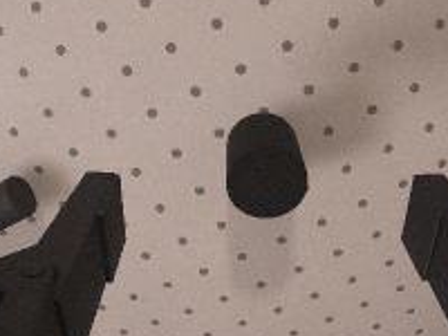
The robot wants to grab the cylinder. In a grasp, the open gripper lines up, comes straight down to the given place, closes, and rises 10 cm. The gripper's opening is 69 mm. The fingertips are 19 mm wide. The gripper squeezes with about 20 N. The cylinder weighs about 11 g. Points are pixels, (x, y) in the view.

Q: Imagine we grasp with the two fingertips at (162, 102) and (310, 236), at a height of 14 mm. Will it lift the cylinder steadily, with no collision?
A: Yes
